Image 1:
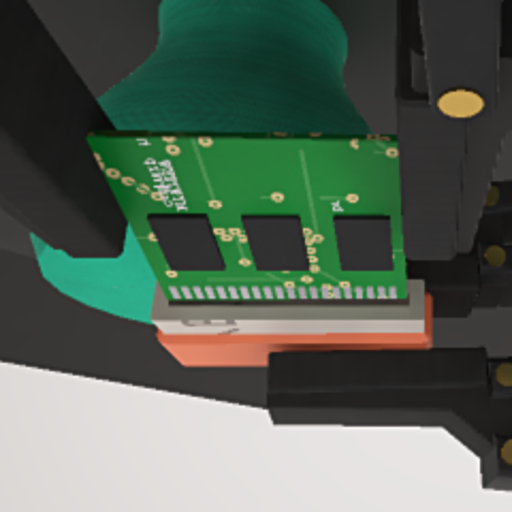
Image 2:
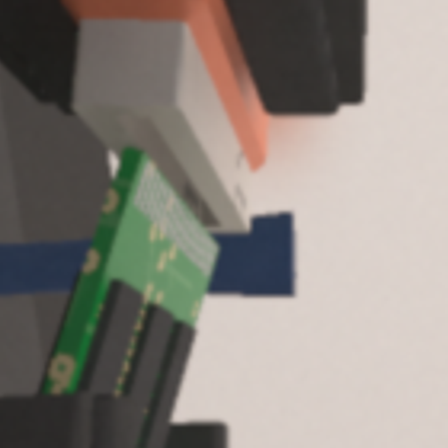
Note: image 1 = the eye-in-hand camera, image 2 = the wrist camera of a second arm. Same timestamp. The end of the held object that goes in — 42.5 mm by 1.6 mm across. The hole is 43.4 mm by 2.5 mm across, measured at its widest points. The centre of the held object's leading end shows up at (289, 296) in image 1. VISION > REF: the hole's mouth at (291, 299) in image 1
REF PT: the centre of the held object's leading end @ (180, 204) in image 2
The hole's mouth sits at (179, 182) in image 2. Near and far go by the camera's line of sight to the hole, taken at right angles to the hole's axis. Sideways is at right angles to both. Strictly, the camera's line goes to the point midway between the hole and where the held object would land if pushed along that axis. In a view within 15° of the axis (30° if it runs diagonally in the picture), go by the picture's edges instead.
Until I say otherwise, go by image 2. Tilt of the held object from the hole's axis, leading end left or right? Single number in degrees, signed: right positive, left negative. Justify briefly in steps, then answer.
Leading end at (180, 204)
10 mm back along its center line: (149, 306)
If it were straight, that would be at (173, 308)
The difference has a component of 23.5 px left
At about 11.1 px/mm, that's 23.5 / 11.1 = 2.1 mm
Its rear end leans asin(2.1 / 10) = 12° that way, so its leading end points right
Answer: 12

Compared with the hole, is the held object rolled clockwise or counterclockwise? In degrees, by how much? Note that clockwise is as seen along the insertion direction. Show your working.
Across its leading end, its midline runs from (172, 203) to (188, 206)
Matched to the hole, that would run from (172, 203) to (188, 206)
So it's rolled about 0°
Answer: 0°

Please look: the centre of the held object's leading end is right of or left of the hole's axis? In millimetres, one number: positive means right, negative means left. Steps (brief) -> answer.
Leading end at (180, 204), hole at (179, 182)
Gap along the axis ≈ 2.2 mm
Pushed straight in, it lands at (182, 182)
Its miss has a component of 2.6 px right
Scale that way ≈ 10.69 px/mm
Offset = 2.6 / 10.69 = 0.2 mm
Answer: 0.2

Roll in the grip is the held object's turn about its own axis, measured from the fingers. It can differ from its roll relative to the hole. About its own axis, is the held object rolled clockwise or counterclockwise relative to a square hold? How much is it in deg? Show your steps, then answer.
Across its leading end, its midline runs from (172, 203) to (188, 206)
Square in the fingers, that would run from (172, 203) to (188, 206)
So it's rolled about 0°
Answer: 0°
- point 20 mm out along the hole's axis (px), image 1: (270, 251)
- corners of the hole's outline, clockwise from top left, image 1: (170, 293), (409, 293), (409, 306), (168, 306)
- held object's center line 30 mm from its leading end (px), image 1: (258, 179)
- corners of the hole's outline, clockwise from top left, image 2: (115, 115), (149, 116), (222, 227), (200, 227)
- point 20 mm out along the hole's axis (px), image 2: (163, 392)
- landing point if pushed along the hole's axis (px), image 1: (291, 300)
